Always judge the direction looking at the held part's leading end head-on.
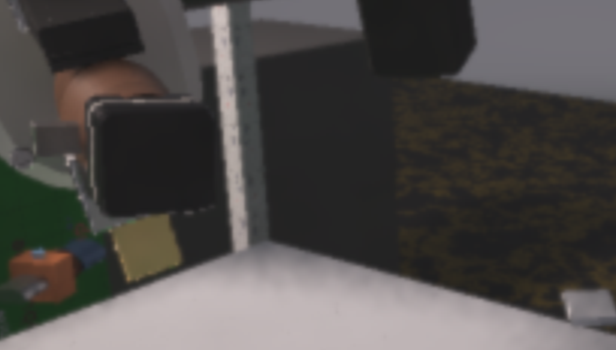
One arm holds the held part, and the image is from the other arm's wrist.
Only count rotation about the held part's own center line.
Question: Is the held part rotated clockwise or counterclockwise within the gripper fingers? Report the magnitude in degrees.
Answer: clockwise, 15°
